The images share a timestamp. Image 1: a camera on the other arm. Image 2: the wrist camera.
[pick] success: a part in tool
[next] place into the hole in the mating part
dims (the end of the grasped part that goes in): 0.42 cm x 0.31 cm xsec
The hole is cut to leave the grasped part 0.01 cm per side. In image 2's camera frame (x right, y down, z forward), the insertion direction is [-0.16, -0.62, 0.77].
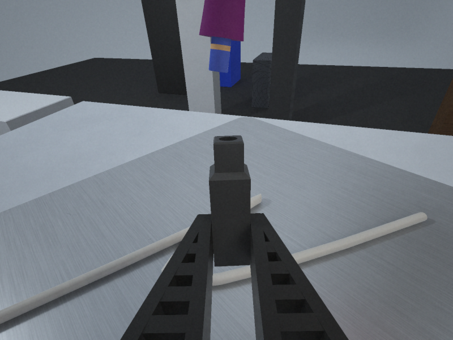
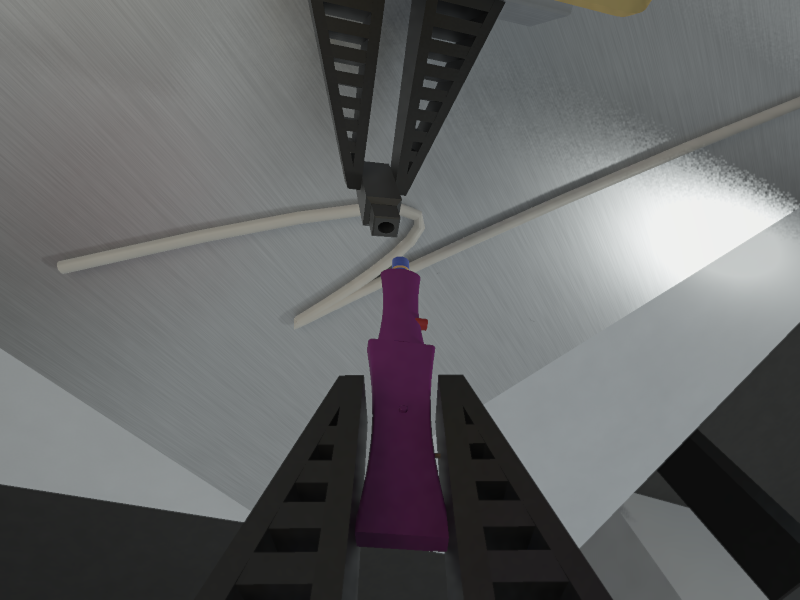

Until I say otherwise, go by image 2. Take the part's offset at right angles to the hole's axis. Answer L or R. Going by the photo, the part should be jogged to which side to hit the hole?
L
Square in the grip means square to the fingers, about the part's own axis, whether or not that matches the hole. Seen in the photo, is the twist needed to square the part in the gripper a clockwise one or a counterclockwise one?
It's a counterclockwise twist.
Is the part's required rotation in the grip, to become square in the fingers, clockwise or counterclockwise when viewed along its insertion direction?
Counterclockwise
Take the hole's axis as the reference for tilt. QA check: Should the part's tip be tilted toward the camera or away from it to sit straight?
The tip should be tilted 3° toward the camera.
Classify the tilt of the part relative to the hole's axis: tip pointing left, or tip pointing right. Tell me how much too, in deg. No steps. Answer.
8 degrees right
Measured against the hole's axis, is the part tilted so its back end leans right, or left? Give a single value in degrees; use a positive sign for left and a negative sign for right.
8
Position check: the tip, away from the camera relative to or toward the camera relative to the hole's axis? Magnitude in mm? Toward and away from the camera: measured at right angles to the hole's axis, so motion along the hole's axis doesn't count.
1.7 mm away
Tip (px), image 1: (218, 71)
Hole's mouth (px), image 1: (228, 138)
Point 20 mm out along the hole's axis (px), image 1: (225, 45)
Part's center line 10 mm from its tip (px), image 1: (223, 18)
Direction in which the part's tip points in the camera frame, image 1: [-0.12, 0.90, 0.41]
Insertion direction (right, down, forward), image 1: [0.03, 0.91, 0.42]
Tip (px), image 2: (400, 261)
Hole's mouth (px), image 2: (386, 227)
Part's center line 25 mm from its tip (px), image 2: (400, 327)
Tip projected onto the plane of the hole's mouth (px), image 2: (391, 231)
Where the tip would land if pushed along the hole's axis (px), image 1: (220, 137)
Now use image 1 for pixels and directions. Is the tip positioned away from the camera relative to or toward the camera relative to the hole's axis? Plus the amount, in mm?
1.1 mm away
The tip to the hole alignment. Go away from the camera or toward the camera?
Toward
